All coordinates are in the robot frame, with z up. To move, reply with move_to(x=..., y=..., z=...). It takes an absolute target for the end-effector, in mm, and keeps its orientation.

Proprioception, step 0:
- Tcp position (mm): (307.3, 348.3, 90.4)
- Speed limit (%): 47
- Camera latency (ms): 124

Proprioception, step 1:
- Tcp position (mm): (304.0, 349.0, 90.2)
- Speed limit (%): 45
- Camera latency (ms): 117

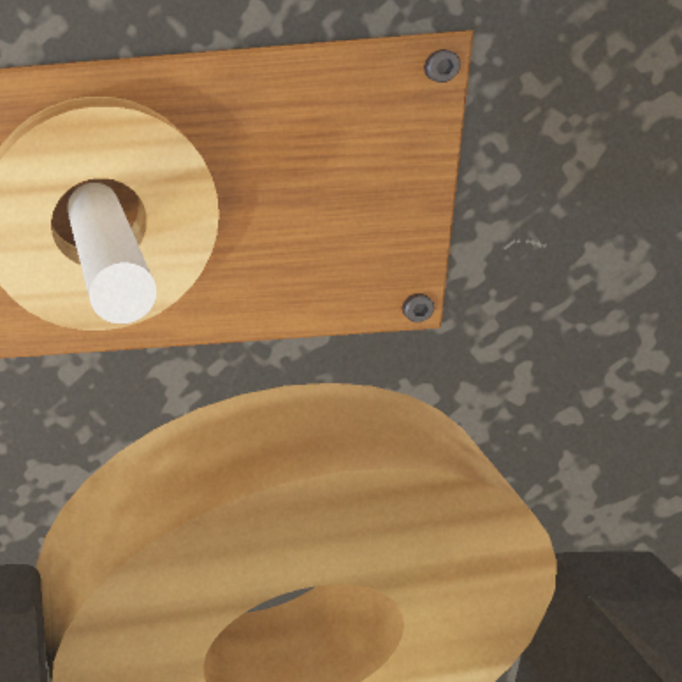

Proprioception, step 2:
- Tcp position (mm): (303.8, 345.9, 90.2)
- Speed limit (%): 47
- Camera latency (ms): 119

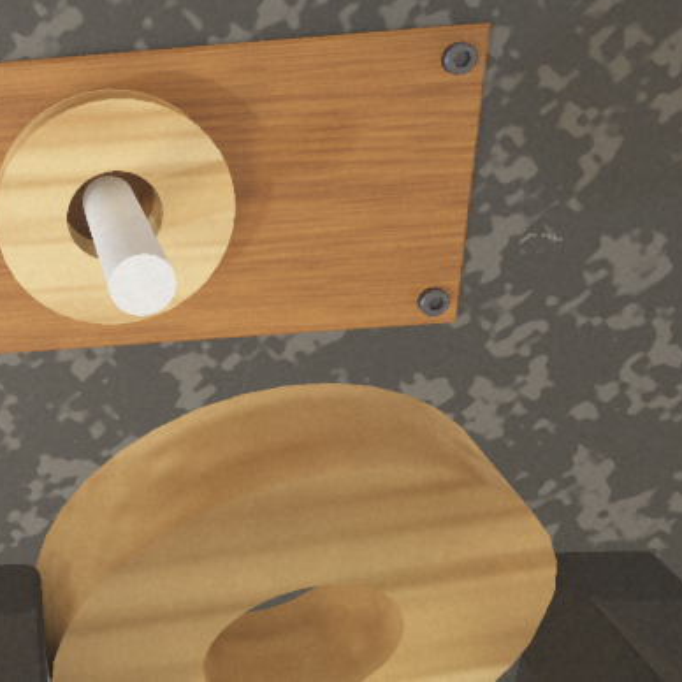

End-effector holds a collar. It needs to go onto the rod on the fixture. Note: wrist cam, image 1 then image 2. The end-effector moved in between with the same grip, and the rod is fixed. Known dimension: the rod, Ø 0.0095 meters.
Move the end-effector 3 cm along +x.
move_to(x=333.8, y=345.9, z=90.2)
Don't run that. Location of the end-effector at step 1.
(304.0, 349.0, 90.2)
